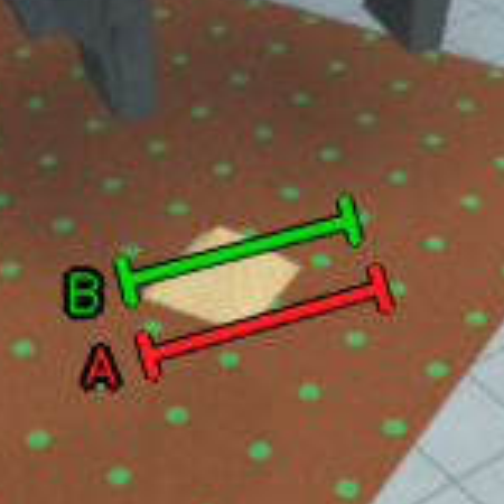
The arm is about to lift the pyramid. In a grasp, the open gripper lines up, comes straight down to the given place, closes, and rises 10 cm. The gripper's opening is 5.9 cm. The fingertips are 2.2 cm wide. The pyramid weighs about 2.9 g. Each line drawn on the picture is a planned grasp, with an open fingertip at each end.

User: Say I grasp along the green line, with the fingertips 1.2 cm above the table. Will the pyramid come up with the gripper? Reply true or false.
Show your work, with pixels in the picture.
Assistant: Open fingertips: (126, 280) and (350, 220)
Way in: clear.
The fingers overlap it by 0.3 cm from their tips.
They meet a corner or a slope.
That's too steep for friction to hold.
Answer: false
